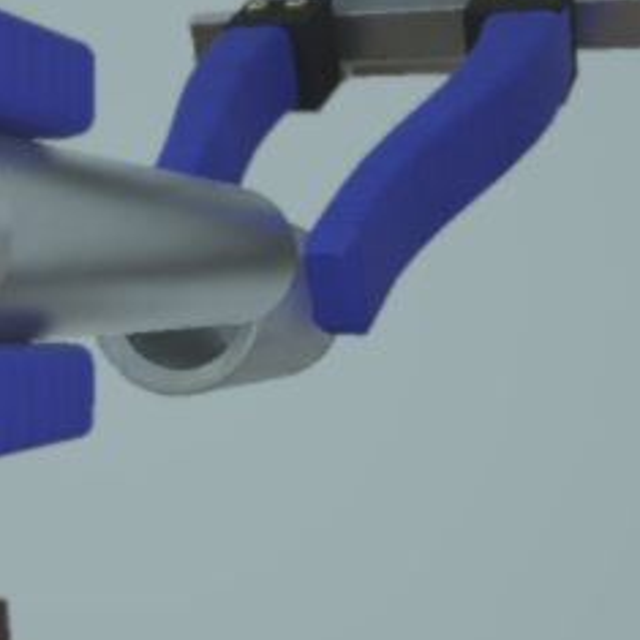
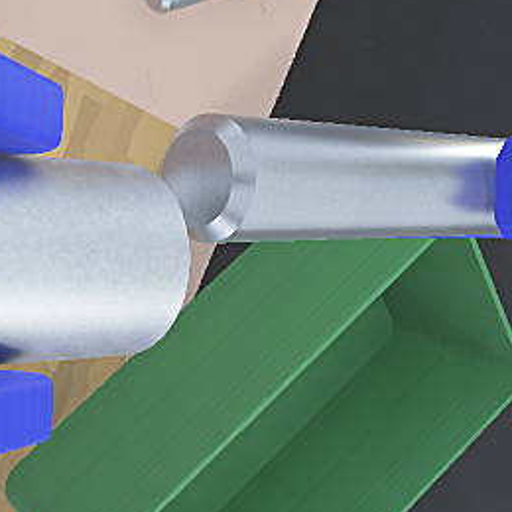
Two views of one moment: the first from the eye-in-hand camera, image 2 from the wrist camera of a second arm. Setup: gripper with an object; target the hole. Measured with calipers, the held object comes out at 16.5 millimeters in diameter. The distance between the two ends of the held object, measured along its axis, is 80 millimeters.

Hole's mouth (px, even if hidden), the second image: (123, 259)
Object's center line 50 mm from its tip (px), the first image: (67, 244)
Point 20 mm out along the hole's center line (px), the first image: (110, 303)

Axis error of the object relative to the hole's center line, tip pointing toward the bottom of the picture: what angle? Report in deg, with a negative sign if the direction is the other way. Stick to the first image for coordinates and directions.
0

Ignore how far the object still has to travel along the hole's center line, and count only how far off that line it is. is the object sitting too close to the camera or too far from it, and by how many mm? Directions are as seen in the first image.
too close to the camera, 10 mm
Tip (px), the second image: (195, 178)
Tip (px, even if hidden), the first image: (233, 255)
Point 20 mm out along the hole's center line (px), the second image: (228, 260)
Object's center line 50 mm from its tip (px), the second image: (415, 184)

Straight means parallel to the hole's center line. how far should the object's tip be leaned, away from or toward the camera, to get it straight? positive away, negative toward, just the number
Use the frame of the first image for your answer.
-2°

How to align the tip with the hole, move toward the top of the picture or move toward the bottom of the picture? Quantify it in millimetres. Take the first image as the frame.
Down, 6 mm
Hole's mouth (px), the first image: (173, 301)
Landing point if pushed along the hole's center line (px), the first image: (252, 256)
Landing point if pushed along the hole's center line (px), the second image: (155, 175)

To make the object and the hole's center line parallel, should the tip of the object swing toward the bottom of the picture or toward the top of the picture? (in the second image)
Up

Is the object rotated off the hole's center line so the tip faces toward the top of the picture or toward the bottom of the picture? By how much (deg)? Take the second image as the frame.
Down, 2°
